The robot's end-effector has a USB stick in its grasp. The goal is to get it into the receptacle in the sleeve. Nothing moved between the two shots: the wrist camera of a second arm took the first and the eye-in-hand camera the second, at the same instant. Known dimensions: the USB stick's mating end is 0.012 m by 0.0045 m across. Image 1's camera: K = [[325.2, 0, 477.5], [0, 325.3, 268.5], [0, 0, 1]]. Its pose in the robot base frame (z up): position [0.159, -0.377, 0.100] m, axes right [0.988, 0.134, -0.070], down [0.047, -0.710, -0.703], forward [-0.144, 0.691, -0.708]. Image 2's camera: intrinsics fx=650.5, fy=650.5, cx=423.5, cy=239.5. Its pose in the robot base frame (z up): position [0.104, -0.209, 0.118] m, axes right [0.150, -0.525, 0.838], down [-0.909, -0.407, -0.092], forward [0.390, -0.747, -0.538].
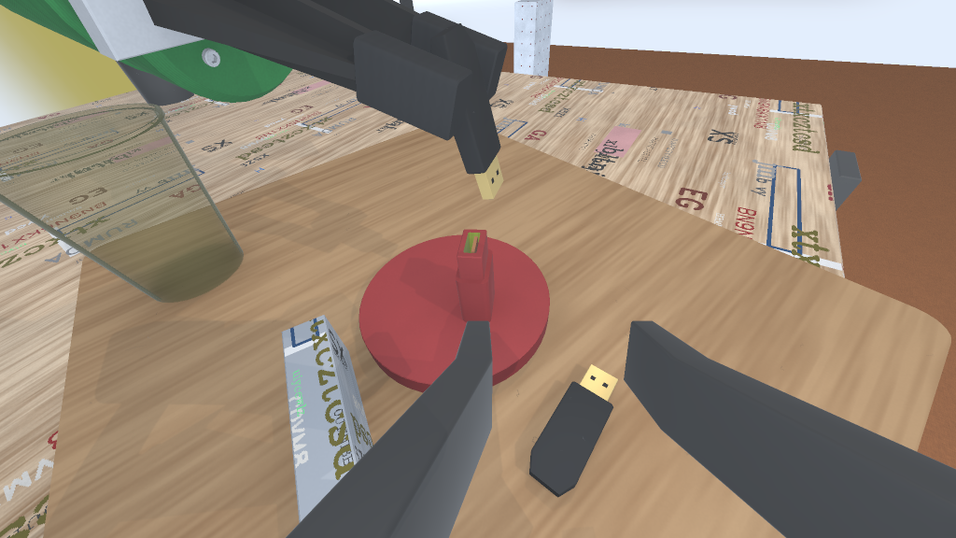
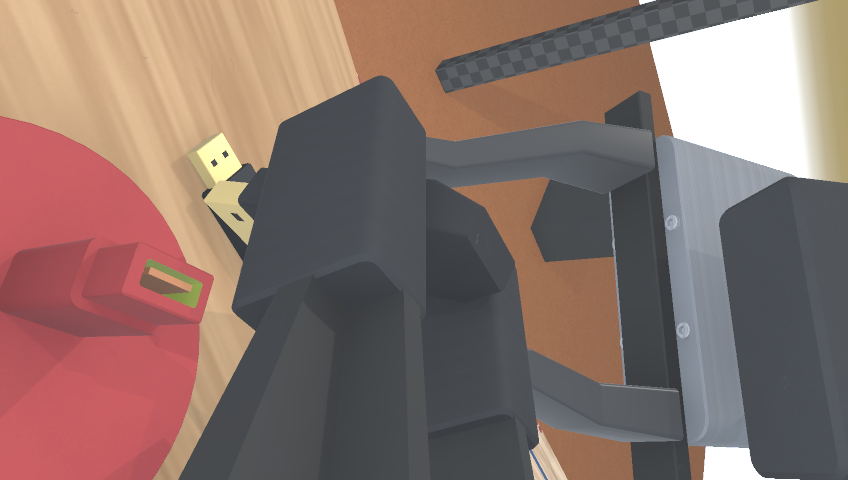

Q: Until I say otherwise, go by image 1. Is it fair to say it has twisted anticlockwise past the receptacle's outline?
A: No
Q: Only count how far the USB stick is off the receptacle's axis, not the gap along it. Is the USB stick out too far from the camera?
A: Yes
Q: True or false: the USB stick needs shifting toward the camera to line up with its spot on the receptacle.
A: True
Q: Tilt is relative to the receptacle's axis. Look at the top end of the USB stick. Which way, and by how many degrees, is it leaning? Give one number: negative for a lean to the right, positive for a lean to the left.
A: +13°
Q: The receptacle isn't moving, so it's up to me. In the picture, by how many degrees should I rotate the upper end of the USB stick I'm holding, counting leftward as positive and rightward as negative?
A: -13°
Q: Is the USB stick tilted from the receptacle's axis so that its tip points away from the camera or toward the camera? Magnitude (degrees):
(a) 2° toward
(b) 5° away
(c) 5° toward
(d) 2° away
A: a
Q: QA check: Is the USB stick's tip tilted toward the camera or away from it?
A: The tip is tilted 2° toward the camera.
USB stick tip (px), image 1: x=493, y=190
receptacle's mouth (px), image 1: x=472, y=242
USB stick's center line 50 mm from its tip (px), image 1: x=446, y=33
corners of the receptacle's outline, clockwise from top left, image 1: x=468, y=232, x=480, y=232, x=476, y=253, x=463, y=252
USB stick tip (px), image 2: x=233, y=213
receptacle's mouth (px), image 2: x=172, y=284
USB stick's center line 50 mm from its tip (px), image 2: x=488, y=250
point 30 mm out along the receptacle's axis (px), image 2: x=290, y=273
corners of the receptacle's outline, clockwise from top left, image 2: x=147, y=257, x=203, y=283, x=195, y=308, x=138, y=285
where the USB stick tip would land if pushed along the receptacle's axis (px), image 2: x=158, y=226
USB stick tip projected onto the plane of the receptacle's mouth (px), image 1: x=495, y=232
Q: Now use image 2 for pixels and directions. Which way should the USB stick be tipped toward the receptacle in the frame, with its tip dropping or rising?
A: dropping
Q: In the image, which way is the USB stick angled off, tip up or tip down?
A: Tip up
